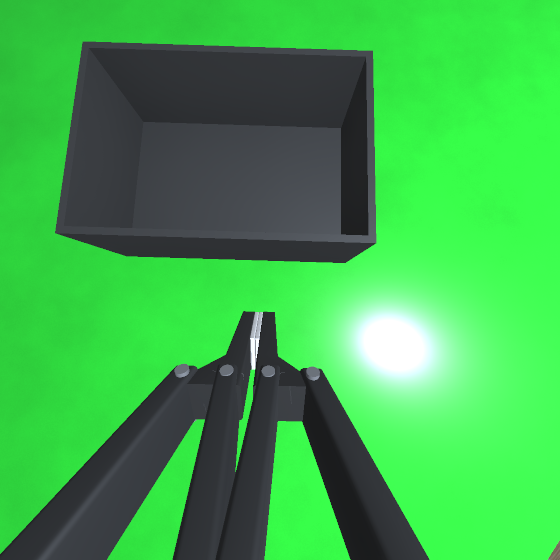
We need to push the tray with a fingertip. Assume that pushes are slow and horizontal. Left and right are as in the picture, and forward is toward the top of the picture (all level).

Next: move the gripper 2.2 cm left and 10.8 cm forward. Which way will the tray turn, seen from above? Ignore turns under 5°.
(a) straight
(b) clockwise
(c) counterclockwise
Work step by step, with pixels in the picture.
The push goes from (259, 326) to (222, 135).
In the picture, it goes mostly up.
The center of mass is at (234, 174). Projected to the push's height, it's at (225, 146).
The push's line passes through the center of mass.
Pushing up, through the center of mass, slides it with almost no turn.
Answer: a
